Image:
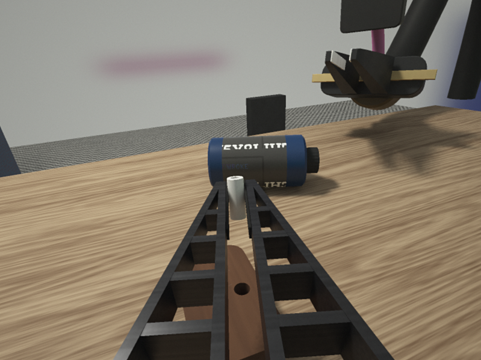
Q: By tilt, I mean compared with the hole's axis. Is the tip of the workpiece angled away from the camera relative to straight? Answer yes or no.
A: no
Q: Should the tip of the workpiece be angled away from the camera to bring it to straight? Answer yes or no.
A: yes
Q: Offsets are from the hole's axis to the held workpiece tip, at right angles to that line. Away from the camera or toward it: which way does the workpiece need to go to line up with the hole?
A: toward
